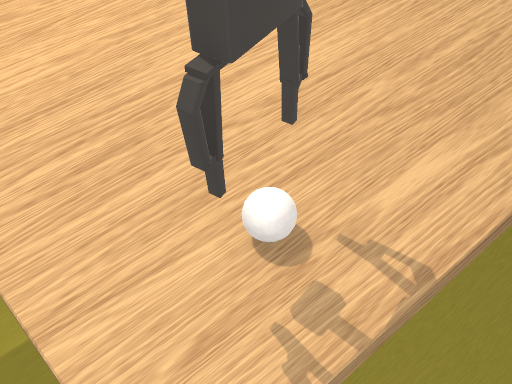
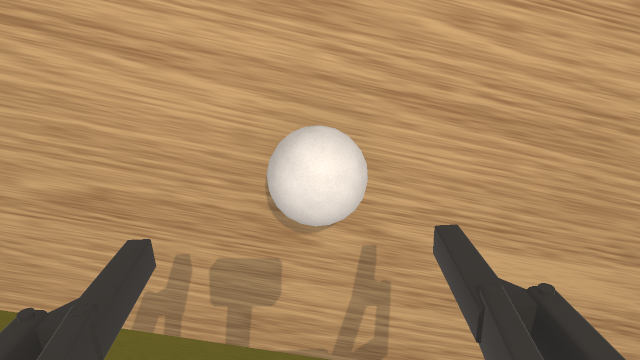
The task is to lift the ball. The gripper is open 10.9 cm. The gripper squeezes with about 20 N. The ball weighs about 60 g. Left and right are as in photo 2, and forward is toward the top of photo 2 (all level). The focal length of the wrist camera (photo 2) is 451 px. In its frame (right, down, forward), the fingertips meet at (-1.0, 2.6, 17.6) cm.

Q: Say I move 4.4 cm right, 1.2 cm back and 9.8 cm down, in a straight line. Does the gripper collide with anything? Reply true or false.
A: true

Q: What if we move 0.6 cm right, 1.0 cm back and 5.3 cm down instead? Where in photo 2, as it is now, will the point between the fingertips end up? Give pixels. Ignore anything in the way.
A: (309, 208)

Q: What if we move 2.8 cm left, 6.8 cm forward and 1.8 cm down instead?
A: (214, 61)
